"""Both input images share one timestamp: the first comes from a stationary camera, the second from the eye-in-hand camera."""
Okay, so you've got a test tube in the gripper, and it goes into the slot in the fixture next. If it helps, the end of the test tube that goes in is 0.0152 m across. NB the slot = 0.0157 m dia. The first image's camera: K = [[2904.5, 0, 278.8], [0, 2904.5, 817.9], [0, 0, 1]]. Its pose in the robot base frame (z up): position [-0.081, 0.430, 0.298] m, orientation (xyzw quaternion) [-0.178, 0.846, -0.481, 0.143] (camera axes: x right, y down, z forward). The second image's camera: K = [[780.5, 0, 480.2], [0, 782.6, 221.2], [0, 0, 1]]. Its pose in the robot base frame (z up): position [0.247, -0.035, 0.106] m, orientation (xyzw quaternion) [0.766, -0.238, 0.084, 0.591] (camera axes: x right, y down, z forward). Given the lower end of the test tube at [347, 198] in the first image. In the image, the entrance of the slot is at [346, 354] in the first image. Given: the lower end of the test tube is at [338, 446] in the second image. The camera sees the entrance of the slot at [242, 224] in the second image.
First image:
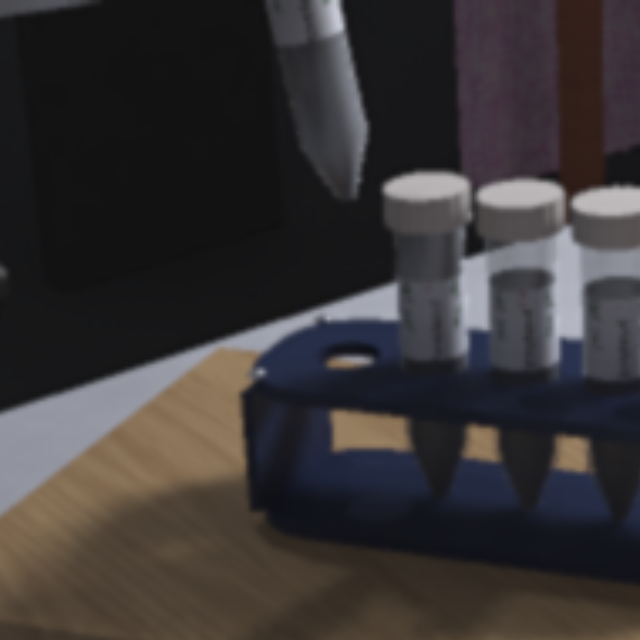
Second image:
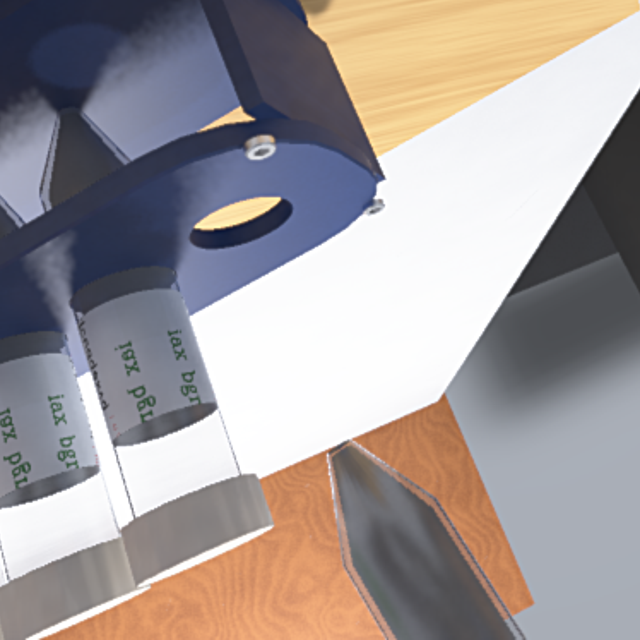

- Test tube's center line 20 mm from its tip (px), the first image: [327, 111]
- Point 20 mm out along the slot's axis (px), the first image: [341, 271]
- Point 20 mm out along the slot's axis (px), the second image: [287, 345]
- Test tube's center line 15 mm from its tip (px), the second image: [395, 539]
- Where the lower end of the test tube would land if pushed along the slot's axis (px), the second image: [257, 230]
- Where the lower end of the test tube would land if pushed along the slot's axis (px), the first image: [356, 347]

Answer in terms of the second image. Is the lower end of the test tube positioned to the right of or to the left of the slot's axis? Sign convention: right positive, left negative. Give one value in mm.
1.7

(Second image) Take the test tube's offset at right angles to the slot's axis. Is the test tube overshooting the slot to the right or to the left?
right

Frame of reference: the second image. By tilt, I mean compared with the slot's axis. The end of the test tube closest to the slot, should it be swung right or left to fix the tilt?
It should be swung right.

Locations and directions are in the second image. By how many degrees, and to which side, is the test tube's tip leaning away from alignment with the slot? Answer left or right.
10 degrees, left

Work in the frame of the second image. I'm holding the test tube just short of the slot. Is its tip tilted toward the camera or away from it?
Away from the camera.

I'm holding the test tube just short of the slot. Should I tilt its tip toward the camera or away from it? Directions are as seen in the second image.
Toward the camera.

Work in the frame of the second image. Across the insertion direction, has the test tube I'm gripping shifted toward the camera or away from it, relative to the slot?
It has shifted away from the camera.

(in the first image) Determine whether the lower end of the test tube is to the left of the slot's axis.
No

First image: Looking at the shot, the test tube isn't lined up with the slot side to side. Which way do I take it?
Left
